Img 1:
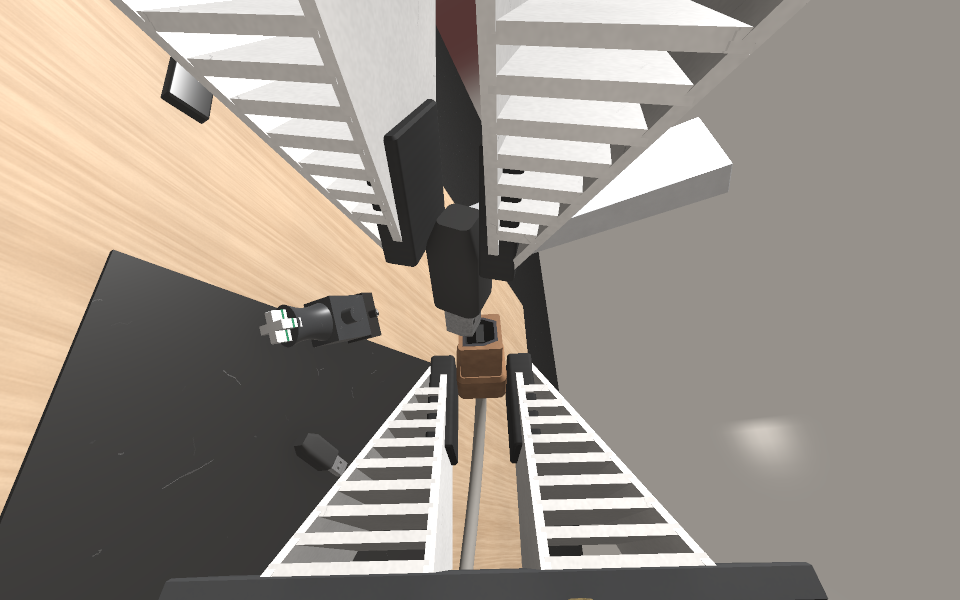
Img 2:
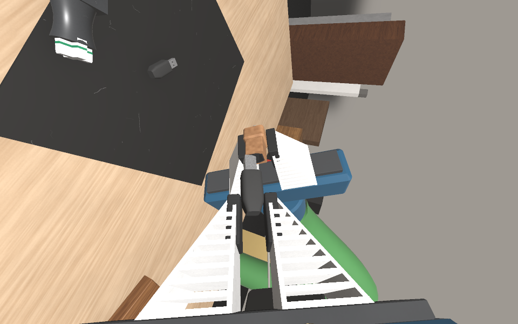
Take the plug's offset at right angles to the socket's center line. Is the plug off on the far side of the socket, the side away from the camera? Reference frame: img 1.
Yes

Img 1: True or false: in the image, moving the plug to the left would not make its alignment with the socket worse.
False

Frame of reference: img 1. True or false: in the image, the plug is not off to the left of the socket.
False

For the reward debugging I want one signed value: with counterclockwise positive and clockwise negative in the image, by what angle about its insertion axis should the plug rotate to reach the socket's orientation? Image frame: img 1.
26°

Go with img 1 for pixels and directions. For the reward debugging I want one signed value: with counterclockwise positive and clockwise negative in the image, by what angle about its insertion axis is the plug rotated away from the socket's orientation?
-26°

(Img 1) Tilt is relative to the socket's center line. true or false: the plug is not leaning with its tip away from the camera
false

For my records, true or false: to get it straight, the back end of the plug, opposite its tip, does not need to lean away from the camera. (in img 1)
False

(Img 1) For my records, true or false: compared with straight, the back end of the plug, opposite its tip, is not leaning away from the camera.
True
